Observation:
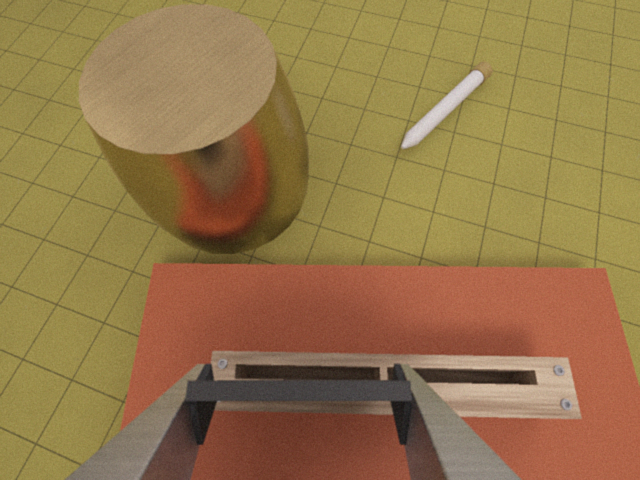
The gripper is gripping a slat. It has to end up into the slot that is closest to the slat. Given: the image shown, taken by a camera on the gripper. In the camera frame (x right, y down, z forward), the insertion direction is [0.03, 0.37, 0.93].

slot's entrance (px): (307, 372)
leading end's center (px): (306, 386)
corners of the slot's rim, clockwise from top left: (235, 364), (379, 366), (380, 381), (234, 378)
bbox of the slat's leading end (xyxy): [231, 379, 380, 393]
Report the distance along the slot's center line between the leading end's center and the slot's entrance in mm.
Can't tell exactly when looking along the axis: probably 0 to 8 mm. A side view would help.
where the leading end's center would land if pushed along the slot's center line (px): (306, 386)
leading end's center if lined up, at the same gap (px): (306, 372)
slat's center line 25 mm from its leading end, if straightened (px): (301, 387)
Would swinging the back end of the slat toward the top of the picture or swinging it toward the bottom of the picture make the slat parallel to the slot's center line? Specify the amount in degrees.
up, 0.7°
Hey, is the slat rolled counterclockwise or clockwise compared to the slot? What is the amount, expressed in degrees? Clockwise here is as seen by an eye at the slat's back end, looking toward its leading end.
counterclockwise, 1.1°
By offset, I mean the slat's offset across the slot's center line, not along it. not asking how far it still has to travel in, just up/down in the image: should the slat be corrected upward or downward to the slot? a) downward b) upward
b
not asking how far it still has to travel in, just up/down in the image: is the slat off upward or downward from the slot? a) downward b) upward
a
